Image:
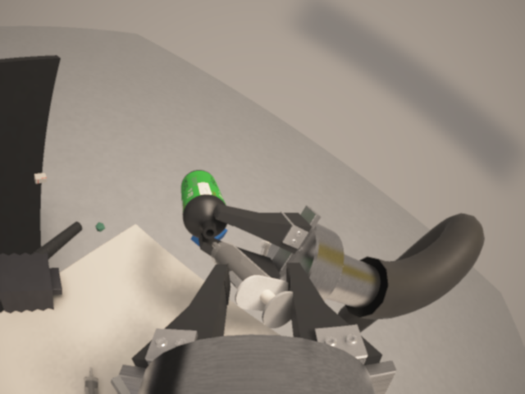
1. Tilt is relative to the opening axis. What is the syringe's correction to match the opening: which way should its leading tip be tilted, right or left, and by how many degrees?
Right, 16 degrees
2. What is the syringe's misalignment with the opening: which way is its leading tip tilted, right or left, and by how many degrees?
Left, 16 degrees
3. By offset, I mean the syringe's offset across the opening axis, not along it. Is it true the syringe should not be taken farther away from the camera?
No
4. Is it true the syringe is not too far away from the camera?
Yes
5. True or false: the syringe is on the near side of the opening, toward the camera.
True
